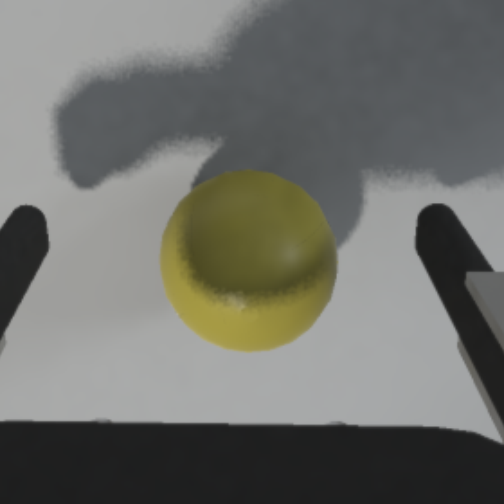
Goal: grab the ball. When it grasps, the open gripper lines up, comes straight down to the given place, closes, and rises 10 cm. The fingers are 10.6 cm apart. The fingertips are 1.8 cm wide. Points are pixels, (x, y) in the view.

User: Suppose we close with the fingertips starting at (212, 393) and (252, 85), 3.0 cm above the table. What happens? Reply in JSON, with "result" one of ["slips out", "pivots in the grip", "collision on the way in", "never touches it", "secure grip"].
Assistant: {"result": "secure grip"}
